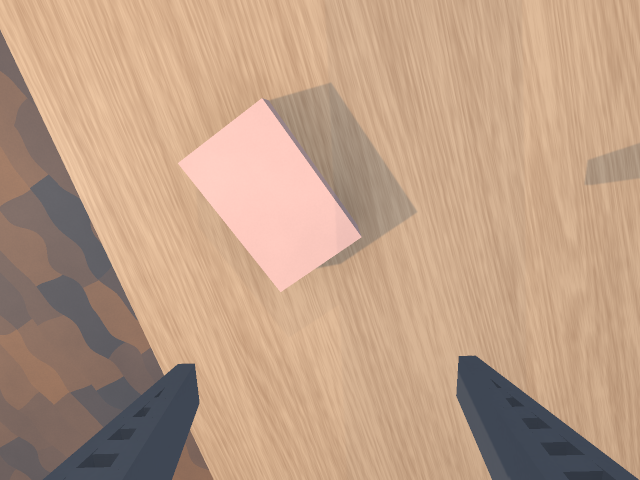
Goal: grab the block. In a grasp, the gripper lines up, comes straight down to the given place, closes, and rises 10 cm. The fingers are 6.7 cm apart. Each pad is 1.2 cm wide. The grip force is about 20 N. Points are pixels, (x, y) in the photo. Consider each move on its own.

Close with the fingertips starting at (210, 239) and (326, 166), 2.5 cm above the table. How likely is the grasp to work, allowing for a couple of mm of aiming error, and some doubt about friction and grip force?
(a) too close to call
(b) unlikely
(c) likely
a

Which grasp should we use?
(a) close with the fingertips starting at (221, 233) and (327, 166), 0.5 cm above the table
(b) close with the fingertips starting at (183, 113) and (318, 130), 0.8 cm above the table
(a)

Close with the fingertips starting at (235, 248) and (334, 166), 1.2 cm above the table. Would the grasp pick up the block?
Yes.

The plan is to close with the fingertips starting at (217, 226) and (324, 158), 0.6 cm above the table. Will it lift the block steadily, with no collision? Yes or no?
Yes

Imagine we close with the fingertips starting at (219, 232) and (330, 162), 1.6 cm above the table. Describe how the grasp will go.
It's held firmly, and lifts cleanly.

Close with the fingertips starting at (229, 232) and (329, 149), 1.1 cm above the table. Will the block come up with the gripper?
Yes

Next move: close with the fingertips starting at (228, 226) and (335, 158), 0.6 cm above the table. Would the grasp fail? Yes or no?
No
